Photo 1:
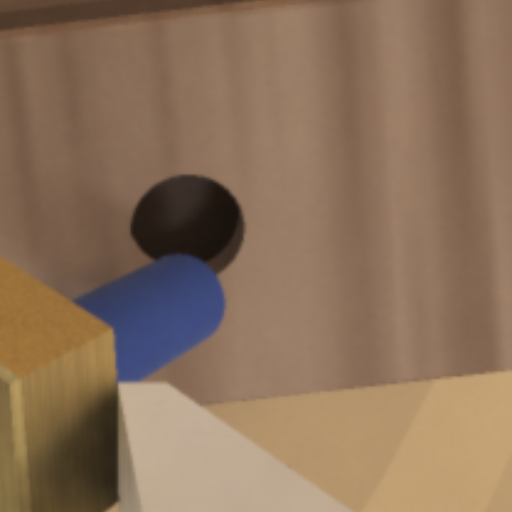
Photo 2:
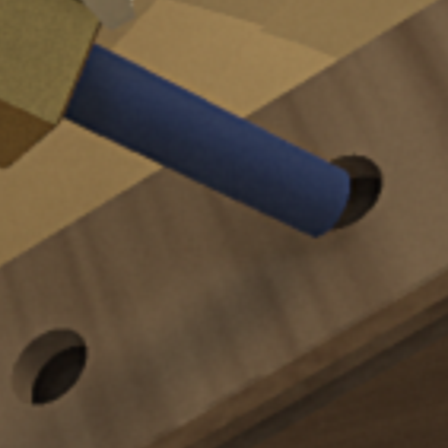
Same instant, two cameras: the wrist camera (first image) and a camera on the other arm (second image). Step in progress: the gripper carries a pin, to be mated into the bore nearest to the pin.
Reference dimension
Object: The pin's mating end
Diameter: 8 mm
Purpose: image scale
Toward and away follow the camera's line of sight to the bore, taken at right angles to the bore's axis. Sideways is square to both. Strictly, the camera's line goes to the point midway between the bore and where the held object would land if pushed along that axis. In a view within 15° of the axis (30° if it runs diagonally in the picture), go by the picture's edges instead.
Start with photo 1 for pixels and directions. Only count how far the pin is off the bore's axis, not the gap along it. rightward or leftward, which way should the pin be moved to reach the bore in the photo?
rightward
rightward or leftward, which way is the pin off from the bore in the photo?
leftward
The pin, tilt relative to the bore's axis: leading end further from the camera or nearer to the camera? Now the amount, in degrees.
Further, 16°
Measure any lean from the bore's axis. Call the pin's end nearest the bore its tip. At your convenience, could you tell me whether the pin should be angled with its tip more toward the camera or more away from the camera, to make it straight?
Toward
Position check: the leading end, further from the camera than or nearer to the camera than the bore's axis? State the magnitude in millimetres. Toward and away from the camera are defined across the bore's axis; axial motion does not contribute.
Further, 4 mm
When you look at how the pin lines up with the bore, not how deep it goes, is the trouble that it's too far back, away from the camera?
Yes
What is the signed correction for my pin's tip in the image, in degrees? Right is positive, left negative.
-24°
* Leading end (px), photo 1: x=181, y=299
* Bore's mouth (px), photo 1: x=187, y=229
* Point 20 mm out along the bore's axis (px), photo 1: x=213, y=316
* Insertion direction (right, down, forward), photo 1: [-0.01, -0.23, 0.97]
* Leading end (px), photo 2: x=327, y=203
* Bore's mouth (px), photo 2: x=340, y=192
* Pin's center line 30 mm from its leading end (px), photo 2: x=80, y=81
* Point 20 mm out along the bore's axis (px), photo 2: x=261, y=78
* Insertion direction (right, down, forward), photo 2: [0.38, 0.45, 0.81]
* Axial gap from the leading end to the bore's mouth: 4 mm
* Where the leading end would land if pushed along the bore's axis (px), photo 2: x=343, y=226
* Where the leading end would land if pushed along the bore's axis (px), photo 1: x=177, y=280
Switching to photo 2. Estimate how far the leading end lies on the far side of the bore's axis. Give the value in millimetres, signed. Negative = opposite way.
-5
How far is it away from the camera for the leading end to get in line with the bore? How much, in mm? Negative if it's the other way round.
+5
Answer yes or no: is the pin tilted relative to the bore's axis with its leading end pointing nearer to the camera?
Yes
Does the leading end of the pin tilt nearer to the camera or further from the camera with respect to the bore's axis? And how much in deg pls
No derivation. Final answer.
Nearer, 15°
